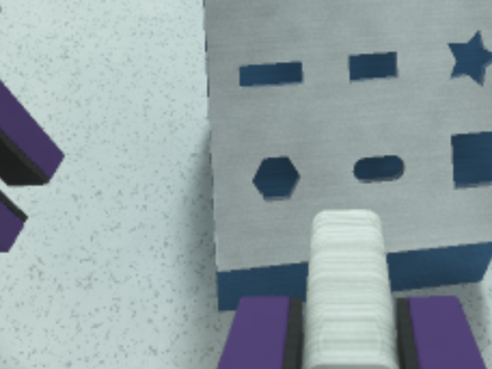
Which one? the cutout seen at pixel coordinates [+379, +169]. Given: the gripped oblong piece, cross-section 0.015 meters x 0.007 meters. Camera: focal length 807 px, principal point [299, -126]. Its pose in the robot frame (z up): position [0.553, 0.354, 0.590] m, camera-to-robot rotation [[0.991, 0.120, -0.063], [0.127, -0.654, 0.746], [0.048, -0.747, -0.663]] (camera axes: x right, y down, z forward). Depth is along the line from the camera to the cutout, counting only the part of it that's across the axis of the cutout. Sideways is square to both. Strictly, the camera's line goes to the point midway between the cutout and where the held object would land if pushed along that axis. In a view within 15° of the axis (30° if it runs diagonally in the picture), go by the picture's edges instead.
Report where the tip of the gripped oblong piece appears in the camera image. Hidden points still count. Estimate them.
[346, 224]
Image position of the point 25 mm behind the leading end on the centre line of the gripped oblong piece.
[348, 281]
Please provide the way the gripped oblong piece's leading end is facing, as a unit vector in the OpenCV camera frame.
[0.05, 0.01, 1.00]
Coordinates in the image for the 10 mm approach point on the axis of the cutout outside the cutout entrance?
[387, 180]
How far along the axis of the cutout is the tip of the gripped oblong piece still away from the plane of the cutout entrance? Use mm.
59 mm
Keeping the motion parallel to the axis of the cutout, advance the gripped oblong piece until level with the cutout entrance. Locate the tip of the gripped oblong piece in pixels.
[309, 146]
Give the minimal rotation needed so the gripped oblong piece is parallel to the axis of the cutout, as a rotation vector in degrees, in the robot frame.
[-3, 6, 7]
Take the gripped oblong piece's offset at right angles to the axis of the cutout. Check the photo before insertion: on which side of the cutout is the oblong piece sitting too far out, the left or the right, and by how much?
The left, 14 mm
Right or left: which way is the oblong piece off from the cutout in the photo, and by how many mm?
Left, 14 mm
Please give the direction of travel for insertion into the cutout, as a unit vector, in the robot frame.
[-0.18, 0.69, -0.70]
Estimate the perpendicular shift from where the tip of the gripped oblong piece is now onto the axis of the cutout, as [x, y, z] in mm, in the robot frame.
[20.8, -0.6, -5.9]
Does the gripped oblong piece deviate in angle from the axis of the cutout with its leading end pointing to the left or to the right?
right
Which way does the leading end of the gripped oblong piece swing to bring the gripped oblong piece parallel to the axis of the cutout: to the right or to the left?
left
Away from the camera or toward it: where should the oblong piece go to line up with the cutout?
Away from it
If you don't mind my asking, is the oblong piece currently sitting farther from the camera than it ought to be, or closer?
closer
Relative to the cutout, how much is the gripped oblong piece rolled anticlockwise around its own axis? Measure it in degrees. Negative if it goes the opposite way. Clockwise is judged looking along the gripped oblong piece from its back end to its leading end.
-1.5
